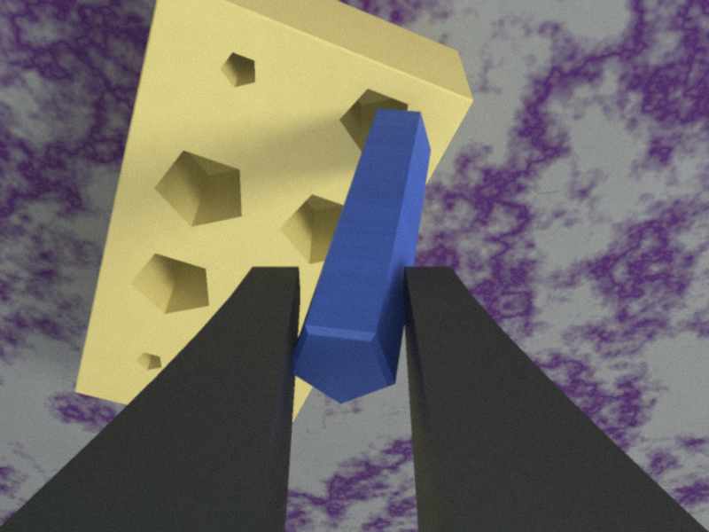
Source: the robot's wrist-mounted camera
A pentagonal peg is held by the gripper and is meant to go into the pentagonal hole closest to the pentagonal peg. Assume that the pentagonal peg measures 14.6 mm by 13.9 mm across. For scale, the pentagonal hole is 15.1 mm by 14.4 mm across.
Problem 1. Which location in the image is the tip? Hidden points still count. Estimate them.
[398, 135]
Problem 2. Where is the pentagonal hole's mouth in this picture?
[376, 122]
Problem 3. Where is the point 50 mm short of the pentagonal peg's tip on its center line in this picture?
[362, 275]
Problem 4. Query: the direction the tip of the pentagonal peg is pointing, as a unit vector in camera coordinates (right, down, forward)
[0.17, -0.58, 0.80]
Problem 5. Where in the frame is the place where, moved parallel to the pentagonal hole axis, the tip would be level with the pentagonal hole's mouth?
[397, 131]
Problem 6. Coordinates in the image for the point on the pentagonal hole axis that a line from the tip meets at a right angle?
[376, 126]
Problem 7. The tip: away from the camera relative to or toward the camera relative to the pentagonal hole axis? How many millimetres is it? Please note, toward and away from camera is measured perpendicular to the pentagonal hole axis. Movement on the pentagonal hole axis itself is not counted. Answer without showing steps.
away, 2.6 mm
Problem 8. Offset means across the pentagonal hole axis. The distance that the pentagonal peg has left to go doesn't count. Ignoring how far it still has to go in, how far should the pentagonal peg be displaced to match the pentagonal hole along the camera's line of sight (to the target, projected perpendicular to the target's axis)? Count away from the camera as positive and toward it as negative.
-2.6 mm
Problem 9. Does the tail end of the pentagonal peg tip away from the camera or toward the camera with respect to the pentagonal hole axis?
toward
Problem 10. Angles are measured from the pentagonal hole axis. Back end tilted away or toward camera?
toward
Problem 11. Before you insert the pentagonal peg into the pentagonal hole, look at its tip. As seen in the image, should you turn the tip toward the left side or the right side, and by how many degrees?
The left side, 9 degrees
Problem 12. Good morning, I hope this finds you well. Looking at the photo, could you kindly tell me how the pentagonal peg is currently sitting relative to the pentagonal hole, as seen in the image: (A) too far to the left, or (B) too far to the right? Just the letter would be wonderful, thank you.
B
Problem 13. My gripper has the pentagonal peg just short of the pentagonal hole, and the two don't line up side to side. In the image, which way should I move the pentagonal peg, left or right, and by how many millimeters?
Left, 4.6 mm
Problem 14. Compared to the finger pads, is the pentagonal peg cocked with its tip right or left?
right
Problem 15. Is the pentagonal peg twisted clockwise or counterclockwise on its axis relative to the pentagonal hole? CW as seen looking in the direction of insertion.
counterclockwise
